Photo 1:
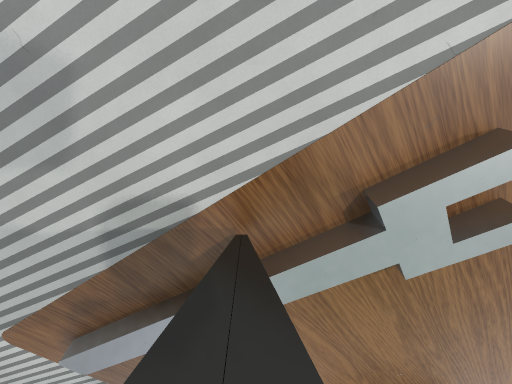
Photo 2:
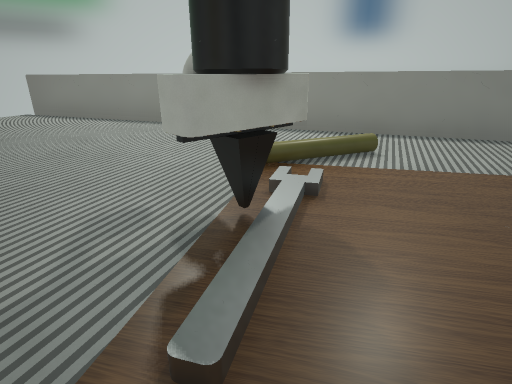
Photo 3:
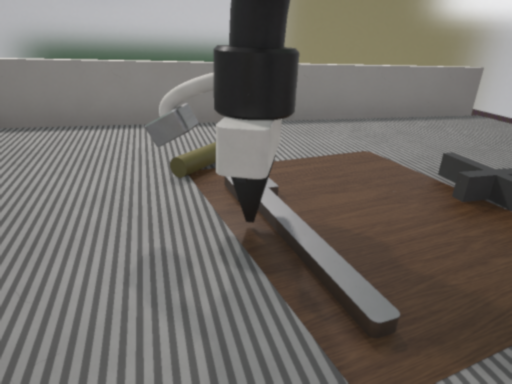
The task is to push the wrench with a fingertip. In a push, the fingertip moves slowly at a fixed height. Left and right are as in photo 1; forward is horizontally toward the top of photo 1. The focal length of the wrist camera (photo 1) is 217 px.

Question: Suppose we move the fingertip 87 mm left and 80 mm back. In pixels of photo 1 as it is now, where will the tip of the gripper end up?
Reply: (112, 332)

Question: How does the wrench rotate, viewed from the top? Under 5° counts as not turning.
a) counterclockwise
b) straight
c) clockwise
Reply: b
